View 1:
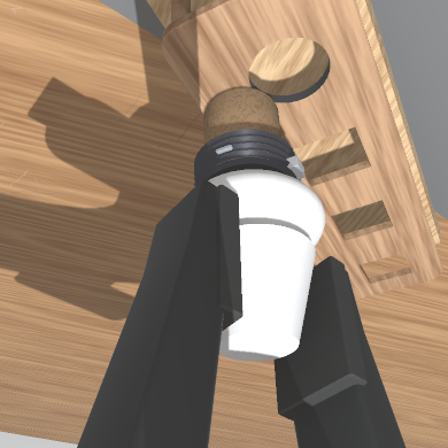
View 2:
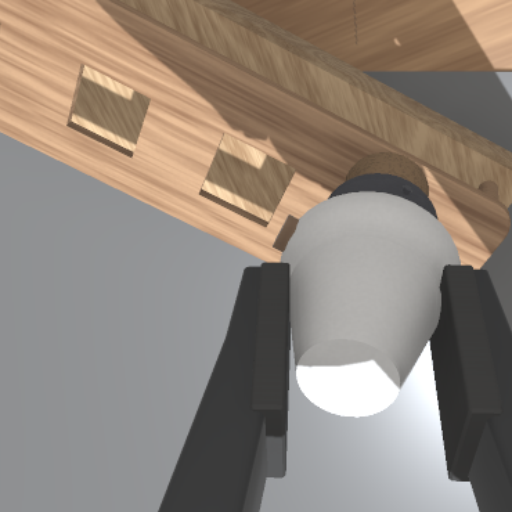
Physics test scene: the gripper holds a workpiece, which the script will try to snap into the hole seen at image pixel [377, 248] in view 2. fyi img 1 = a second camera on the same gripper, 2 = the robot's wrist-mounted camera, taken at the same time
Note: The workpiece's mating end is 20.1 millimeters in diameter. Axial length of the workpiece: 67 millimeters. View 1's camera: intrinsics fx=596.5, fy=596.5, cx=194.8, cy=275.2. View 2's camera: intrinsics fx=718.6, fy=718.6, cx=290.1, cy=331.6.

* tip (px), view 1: (240, 114)
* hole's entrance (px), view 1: (289, 72)
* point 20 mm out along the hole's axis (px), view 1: (299, 130)
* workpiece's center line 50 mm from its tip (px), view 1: (252, 276)
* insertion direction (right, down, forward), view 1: [-0.04, -0.86, 0.51]
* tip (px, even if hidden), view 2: (386, 189)
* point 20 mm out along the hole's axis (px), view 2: (367, 295)
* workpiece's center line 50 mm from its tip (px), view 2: (360, 317)
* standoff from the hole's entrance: 1 mm
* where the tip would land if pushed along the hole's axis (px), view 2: (386, 188)
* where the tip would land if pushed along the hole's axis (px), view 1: (240, 112)

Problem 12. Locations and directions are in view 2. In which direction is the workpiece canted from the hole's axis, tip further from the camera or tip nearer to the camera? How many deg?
further, 2°

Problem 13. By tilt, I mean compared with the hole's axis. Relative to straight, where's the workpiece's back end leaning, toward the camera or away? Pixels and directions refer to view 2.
It's leaning toward the camera.

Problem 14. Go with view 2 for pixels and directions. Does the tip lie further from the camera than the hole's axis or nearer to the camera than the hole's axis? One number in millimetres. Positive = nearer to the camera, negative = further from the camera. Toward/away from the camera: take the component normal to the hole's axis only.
17

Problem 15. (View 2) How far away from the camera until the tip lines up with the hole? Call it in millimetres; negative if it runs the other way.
17

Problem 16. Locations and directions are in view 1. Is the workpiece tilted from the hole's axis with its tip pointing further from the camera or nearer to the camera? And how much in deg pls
nearer, 1°

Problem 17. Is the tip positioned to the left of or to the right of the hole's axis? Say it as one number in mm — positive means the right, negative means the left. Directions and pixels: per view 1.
-14

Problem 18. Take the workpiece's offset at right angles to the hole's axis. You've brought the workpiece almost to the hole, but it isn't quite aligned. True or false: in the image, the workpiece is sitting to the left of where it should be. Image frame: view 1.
True
